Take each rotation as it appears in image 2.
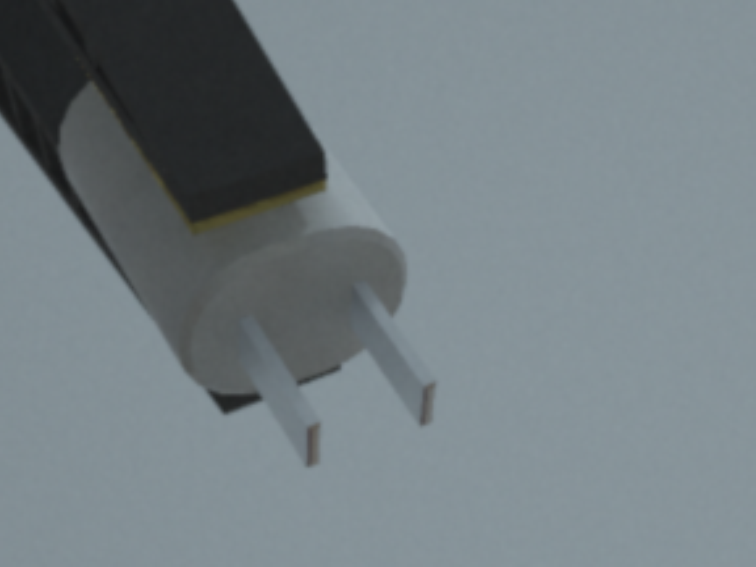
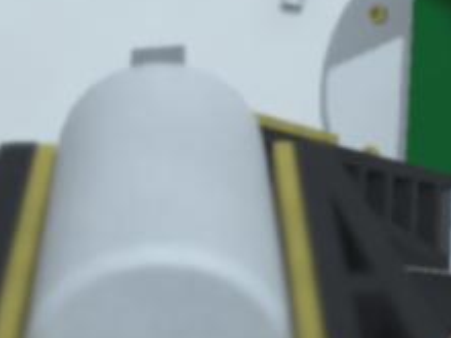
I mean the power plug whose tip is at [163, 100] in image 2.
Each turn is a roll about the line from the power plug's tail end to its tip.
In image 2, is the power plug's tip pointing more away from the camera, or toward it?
Away
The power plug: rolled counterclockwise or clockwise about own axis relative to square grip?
Counterclockwise
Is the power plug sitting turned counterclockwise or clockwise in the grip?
Counterclockwise
